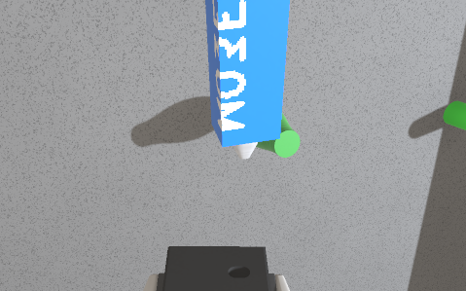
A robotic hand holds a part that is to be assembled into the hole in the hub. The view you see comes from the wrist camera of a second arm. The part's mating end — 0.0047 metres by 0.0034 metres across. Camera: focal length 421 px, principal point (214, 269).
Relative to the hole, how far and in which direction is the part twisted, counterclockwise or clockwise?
It's twisted 12° counterclockwise.
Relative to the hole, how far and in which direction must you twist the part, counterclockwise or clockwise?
Twist it 12° clockwise.
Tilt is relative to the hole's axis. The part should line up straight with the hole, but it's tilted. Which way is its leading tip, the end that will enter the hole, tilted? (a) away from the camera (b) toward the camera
a
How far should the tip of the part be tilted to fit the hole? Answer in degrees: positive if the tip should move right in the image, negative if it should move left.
-2°
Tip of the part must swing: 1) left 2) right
1
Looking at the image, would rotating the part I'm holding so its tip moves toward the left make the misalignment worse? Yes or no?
No
